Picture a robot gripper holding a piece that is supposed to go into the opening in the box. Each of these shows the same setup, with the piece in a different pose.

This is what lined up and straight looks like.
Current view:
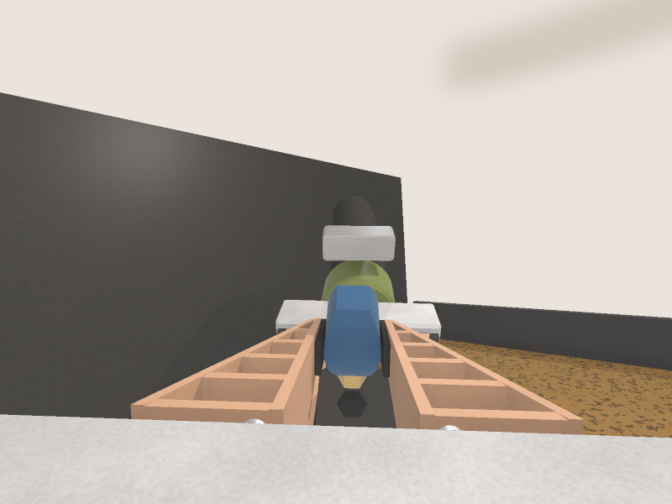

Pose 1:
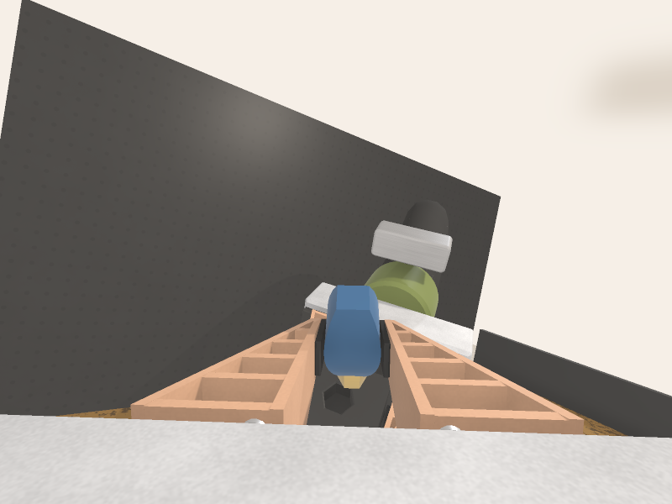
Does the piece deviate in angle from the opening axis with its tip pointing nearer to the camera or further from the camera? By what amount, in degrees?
0°

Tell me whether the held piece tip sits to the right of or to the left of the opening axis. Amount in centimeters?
0.61 cm right

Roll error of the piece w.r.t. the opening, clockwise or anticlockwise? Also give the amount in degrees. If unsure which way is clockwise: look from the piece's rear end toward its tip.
19° anticlockwise

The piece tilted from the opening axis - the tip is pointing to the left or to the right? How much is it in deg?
2° right

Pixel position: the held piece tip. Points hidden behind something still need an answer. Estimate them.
(351, 376)

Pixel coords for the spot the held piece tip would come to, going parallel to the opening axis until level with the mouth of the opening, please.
(350, 394)

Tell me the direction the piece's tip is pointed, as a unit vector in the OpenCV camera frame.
[0.02, 0.74, 0.67]

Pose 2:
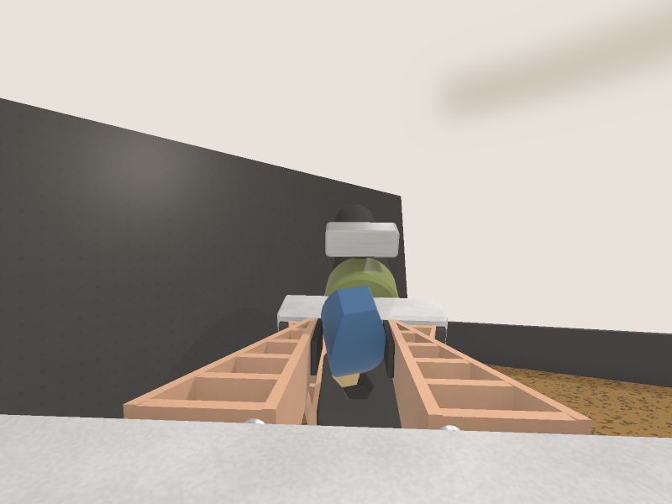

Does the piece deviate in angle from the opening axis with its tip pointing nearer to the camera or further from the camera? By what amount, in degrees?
6° further

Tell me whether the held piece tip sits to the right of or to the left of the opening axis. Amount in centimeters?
0.54 cm left

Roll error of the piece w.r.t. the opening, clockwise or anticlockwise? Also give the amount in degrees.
15° anticlockwise

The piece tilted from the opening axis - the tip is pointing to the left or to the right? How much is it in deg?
4° left

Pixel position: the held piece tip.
(346, 374)

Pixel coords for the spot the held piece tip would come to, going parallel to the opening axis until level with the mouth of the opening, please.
(346, 387)

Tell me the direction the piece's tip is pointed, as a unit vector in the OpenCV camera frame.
[-0.05, 0.72, 0.69]

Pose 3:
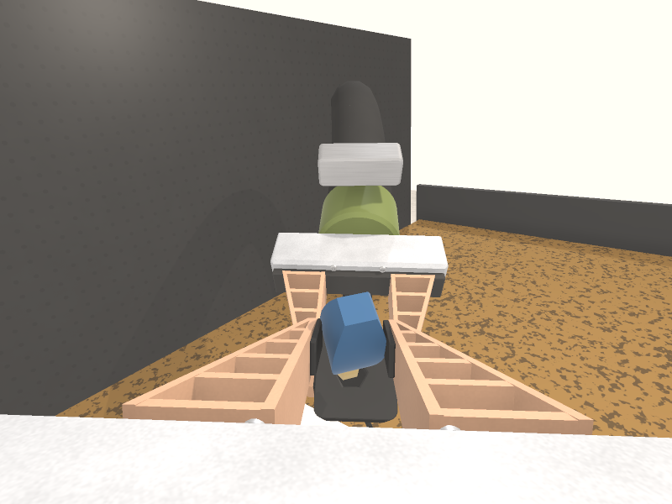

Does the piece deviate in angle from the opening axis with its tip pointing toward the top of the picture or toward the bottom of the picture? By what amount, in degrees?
11° down

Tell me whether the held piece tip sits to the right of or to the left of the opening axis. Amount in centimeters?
0.23 cm left

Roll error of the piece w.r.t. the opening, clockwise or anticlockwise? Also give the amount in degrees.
16° anticlockwise

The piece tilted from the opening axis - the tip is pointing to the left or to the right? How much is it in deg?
4° left

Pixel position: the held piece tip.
(346, 366)

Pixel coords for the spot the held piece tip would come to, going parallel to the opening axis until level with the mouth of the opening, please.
(346, 370)

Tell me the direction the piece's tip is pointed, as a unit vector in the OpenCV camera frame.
[-0.05, 0.62, 0.78]

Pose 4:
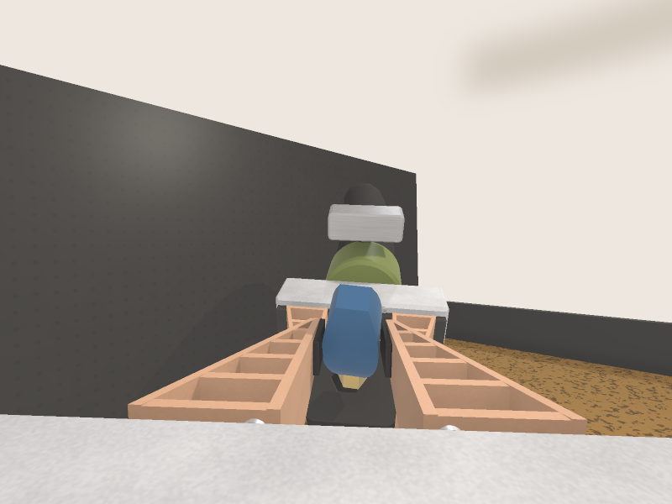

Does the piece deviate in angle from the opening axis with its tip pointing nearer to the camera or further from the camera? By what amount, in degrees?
0°

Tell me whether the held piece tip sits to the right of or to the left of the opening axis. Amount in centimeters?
0.23 cm right

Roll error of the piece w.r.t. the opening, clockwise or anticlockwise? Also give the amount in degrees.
4° clockwise

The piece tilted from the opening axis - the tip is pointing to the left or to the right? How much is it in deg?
0°

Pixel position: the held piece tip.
(352, 376)

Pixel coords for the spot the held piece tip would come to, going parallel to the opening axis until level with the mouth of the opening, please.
(352, 383)

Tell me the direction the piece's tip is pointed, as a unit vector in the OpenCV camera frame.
[0.02, 0.74, 0.67]

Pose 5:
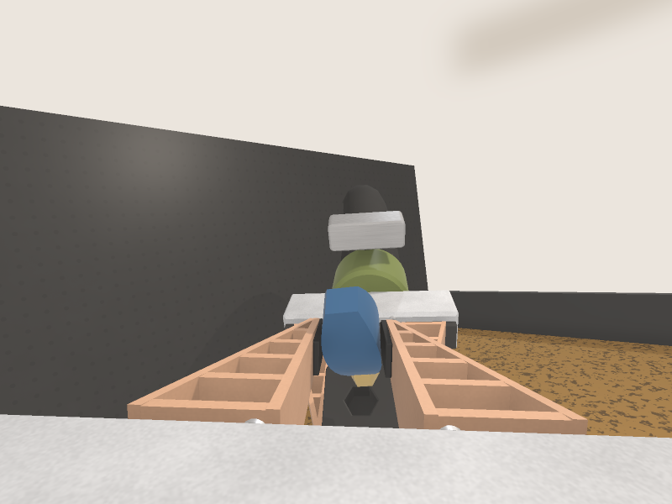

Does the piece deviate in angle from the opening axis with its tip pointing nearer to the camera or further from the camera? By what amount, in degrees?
1° further

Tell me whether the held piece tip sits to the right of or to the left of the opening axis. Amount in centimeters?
0.32 cm right

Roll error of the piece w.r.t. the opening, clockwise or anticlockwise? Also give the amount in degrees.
0°

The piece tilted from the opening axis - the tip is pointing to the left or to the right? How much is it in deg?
6° right

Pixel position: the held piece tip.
(364, 374)

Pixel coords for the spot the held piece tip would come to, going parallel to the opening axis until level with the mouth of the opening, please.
(366, 386)

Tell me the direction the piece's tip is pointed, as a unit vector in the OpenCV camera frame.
[0.20, 0.71, 0.68]

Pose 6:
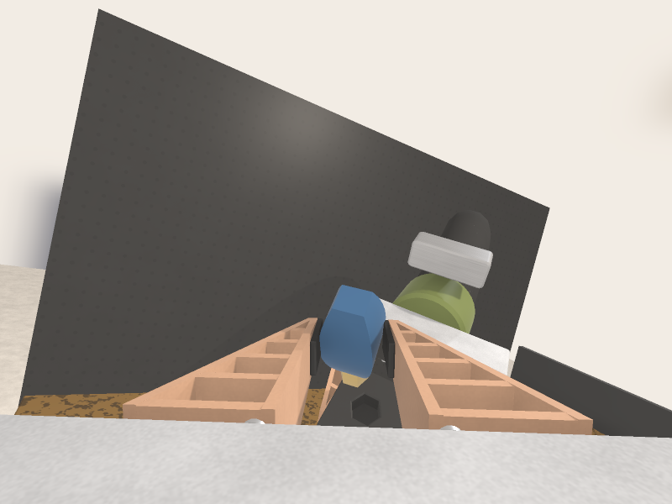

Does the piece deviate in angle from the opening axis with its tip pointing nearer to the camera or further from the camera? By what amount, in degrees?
3° further

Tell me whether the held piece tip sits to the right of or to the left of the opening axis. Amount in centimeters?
0.64 cm left

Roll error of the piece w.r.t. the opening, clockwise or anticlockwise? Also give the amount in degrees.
9° anticlockwise

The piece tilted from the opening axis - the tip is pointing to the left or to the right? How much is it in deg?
1° right

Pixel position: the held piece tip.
(354, 374)

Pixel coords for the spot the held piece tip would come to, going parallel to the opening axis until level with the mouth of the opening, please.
(353, 398)

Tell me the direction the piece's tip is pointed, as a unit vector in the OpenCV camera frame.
[0.04, 0.71, 0.70]

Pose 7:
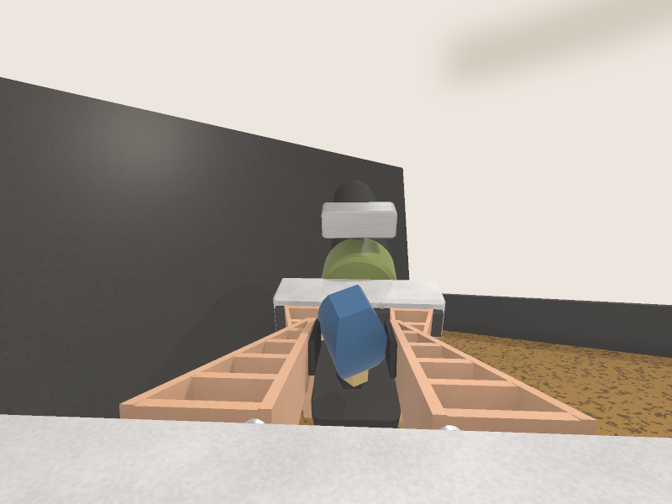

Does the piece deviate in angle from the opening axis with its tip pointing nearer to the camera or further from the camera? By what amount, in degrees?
3° further

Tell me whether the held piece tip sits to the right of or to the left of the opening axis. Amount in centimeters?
0.20 cm right

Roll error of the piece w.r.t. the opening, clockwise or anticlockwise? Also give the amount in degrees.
24° anticlockwise

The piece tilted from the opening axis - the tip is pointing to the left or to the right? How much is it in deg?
3° right

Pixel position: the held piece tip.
(355, 373)

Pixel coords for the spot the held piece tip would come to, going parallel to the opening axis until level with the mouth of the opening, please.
(355, 380)

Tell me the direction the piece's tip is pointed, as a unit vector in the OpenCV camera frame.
[0.07, 0.70, 0.71]
